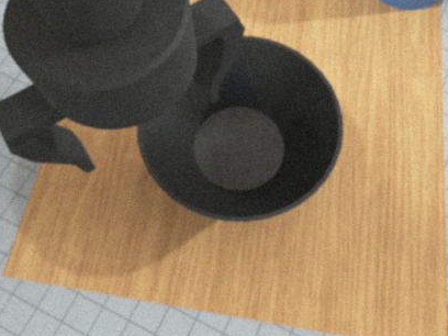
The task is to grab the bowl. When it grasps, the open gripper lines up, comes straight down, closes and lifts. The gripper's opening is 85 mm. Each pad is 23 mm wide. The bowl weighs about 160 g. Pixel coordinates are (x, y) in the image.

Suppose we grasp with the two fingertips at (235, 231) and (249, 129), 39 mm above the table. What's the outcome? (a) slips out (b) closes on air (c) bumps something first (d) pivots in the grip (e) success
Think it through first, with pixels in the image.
Way in: clear.
The fingers overlap it by 19 mm from their tips.
Width at the pads: 18 mm
Once gripped, the pads press on it about 30° from head-on.
Weight: about 160 g
Center of mass: (239, 137), 72 mm horizontally from the middle of where it's gripped
That's more twist than the pads can resist.
Answer: d
